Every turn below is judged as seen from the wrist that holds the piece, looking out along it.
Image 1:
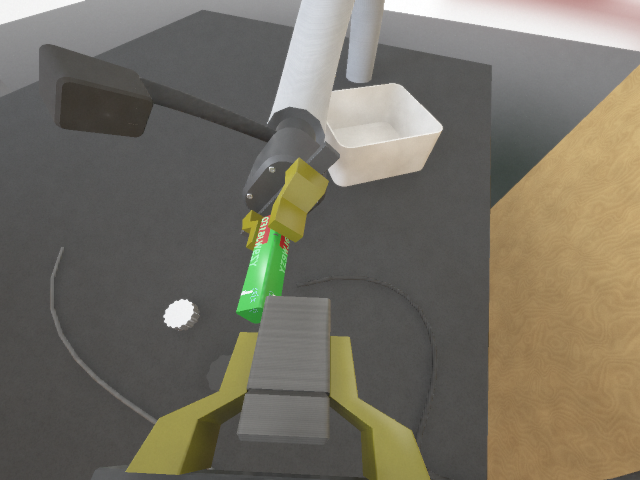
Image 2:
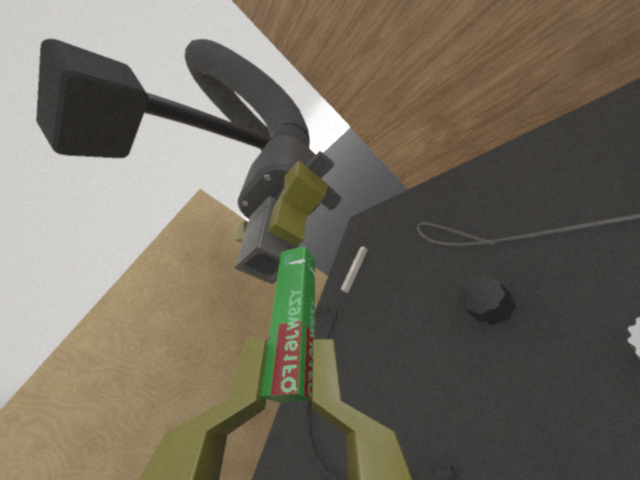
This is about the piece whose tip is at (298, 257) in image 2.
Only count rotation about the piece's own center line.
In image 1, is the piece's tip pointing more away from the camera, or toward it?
toward
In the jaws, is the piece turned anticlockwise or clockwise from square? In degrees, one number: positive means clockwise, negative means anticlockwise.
-22
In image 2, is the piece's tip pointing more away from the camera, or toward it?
away
